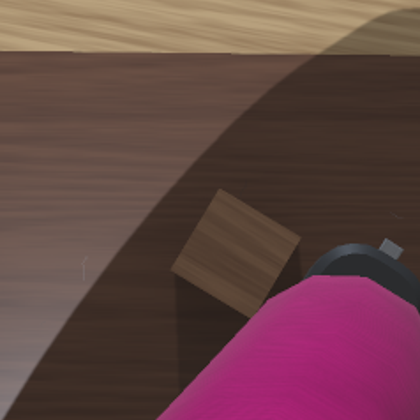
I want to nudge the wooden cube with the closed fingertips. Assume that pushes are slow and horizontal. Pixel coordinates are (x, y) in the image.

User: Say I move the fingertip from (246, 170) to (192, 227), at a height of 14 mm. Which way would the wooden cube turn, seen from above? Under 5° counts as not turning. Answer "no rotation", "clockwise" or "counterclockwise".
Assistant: counterclockwise
